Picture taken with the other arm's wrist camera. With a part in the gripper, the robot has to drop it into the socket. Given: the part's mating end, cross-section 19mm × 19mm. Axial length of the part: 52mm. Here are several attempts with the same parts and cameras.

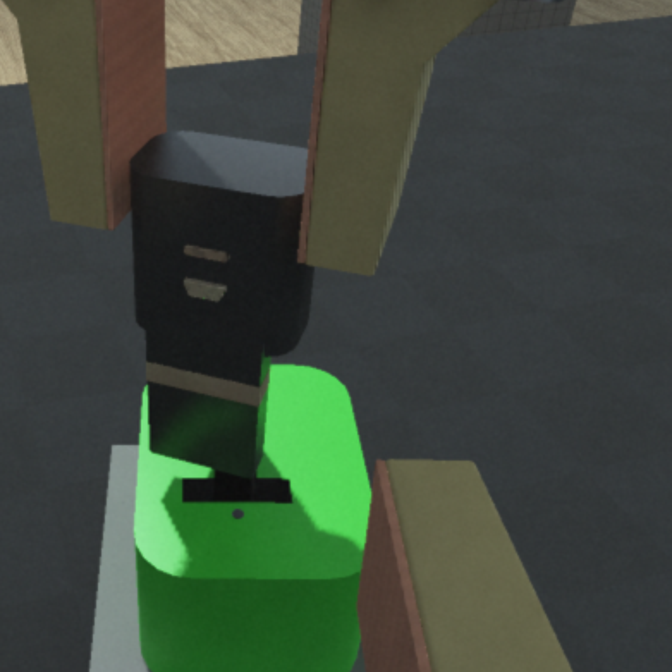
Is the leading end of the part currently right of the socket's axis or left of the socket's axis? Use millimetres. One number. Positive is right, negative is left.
-3
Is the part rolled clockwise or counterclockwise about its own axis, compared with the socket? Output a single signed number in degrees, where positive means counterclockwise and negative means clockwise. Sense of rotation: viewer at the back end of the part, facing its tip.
-20
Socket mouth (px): (234, 464)
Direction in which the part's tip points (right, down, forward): [0.00, 0.78, 0.62]

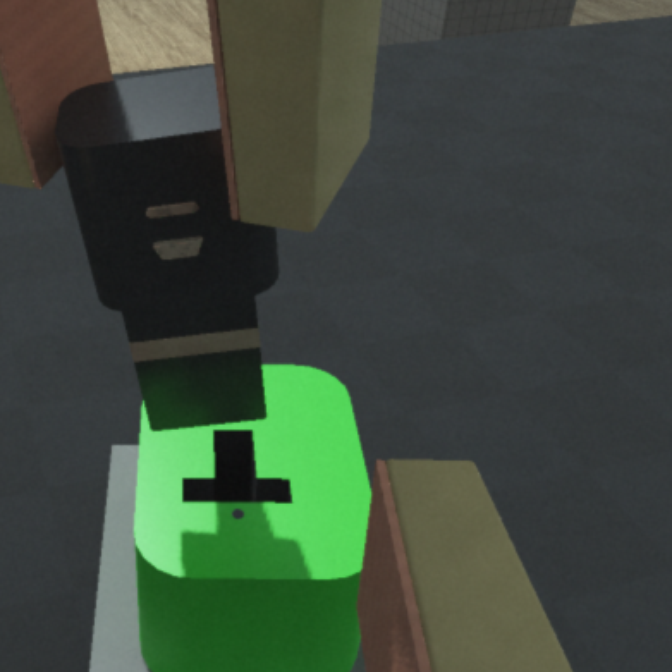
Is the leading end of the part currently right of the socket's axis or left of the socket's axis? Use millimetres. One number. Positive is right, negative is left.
-5
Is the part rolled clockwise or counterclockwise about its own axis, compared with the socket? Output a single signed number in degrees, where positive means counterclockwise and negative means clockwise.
1
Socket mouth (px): (234, 464)
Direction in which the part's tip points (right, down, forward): [0.14, 0.70, 0.70]

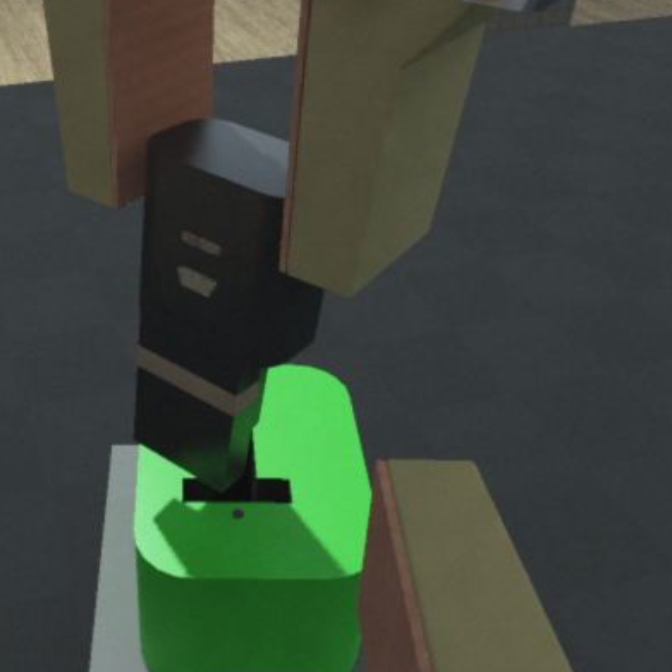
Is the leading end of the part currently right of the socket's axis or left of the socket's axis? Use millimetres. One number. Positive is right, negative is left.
-4
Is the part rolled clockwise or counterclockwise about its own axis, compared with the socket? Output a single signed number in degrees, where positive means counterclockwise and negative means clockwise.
-38
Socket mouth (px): (234, 464)
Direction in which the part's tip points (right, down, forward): [-0.07, 0.79, 0.61]

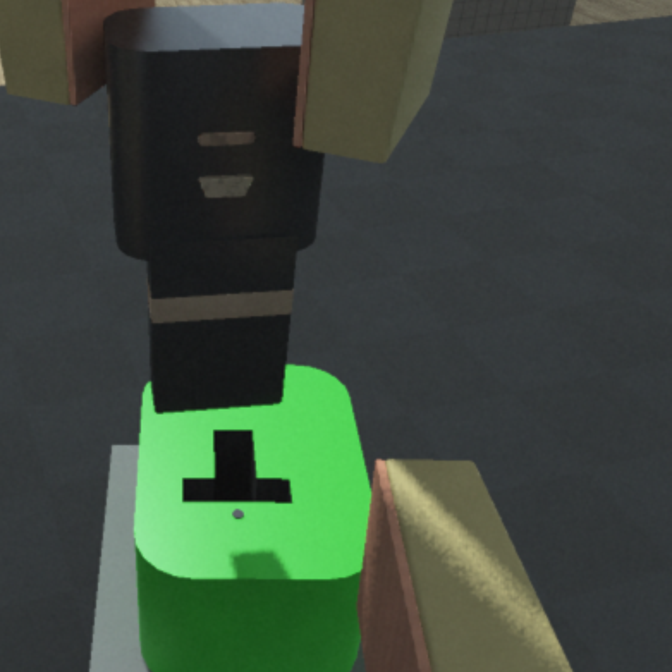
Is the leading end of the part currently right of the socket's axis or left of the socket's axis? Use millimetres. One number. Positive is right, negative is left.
-5
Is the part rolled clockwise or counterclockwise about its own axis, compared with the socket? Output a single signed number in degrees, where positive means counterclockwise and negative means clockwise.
7
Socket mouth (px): (234, 464)
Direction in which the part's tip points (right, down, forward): [0.00, 0.78, 0.62]
